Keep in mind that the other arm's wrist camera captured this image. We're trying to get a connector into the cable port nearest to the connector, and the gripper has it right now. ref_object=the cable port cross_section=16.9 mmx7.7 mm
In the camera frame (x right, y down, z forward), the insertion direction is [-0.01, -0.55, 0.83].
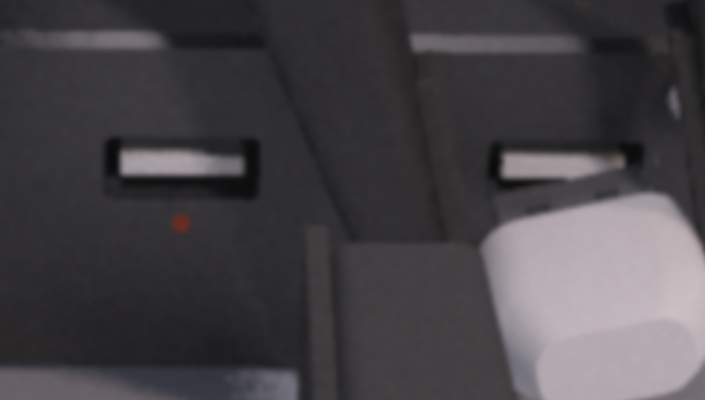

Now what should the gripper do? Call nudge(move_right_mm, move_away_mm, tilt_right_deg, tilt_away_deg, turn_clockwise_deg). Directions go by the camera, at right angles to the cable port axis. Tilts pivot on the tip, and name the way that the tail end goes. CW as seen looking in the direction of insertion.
nudge(0.4, -1.2, 0, -1, 15)
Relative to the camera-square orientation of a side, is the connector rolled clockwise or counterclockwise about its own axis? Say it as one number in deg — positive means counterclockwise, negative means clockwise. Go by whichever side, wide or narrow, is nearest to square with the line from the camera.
-5
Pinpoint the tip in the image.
(570, 205)
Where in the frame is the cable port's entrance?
(564, 172)
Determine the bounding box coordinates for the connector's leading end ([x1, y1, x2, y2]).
[489, 161, 650, 248]
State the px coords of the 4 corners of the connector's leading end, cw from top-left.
(489, 194), (641, 161), (650, 217), (500, 248)
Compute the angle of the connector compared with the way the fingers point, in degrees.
97 degrees
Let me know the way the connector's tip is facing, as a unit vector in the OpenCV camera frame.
[-0.01, -0.57, 0.82]
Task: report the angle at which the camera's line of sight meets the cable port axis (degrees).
30 degrees
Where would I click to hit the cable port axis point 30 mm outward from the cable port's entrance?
(610, 321)
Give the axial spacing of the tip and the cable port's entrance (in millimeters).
5.0 mm
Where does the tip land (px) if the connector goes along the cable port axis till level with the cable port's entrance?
(563, 183)
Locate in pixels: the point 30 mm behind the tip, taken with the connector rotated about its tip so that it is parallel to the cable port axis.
(617, 360)
